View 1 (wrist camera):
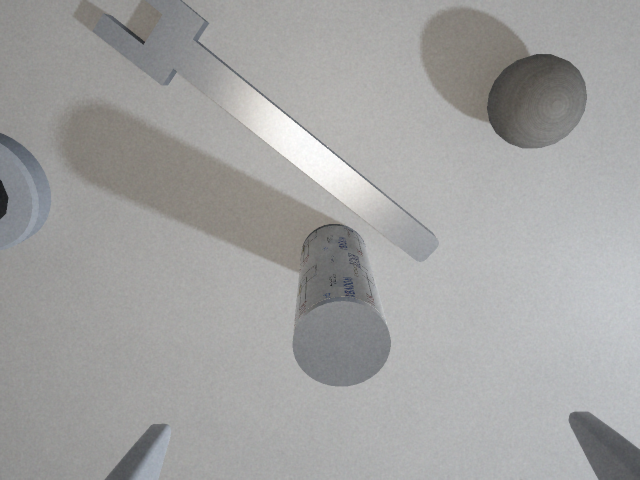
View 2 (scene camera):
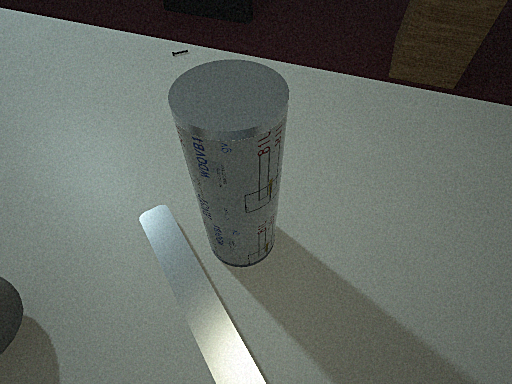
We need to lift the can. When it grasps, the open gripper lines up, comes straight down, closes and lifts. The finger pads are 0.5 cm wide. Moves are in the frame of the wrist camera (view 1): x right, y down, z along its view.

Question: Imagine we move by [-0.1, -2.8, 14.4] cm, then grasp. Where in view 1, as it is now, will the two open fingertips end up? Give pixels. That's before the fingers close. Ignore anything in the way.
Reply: [249, 277] and [431, 271]

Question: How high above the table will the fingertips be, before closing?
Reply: 11.0 cm

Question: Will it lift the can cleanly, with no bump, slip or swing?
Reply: No.

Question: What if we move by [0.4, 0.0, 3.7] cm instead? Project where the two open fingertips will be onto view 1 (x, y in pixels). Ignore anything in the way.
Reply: [218, 385] and [523, 375]
